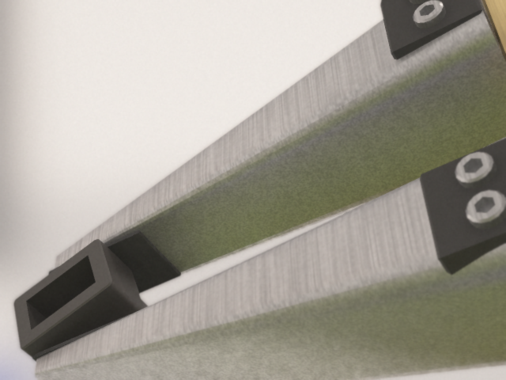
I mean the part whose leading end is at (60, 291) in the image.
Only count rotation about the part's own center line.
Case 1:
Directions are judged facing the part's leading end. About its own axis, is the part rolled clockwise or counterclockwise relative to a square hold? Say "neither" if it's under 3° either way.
counterclockwise

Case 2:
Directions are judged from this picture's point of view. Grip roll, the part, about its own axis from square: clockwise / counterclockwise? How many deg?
counterclockwise, 19°
